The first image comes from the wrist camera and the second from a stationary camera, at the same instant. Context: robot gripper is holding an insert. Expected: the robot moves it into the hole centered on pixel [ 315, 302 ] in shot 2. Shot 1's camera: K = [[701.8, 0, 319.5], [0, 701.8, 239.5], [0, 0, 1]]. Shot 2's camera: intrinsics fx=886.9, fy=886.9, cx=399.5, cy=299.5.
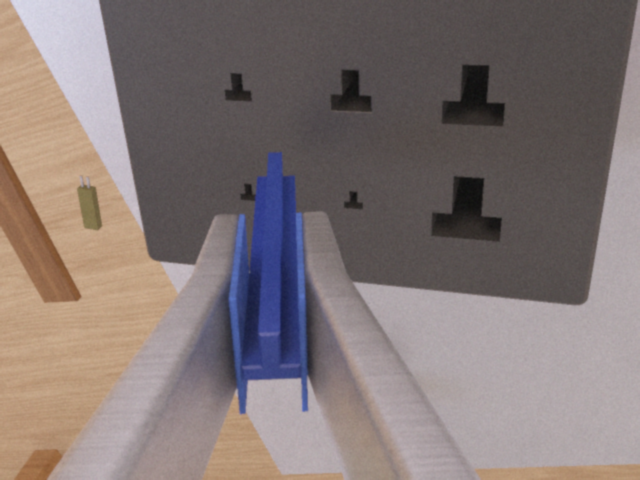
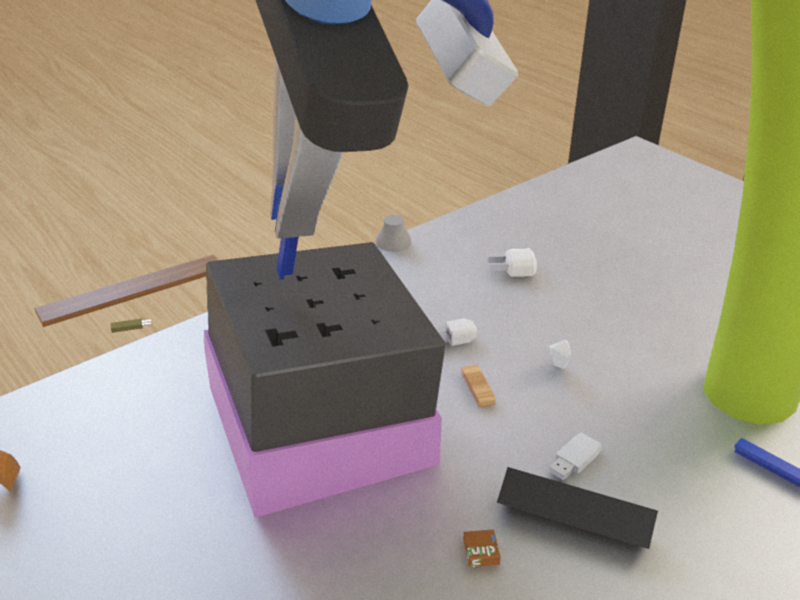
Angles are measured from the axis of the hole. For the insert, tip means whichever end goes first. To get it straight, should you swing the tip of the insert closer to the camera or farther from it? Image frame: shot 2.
closer
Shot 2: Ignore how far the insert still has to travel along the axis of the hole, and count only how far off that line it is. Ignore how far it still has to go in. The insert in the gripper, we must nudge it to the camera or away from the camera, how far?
To the camera, 10.4 mm.
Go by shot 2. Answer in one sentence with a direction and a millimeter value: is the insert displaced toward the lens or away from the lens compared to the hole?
It is displaced 10.4 mm away from the lens.
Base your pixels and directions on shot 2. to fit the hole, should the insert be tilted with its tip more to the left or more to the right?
right
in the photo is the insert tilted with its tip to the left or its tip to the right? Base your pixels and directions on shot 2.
left
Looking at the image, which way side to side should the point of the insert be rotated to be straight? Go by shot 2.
Right
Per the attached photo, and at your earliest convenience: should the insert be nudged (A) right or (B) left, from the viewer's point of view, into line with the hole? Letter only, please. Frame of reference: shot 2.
A
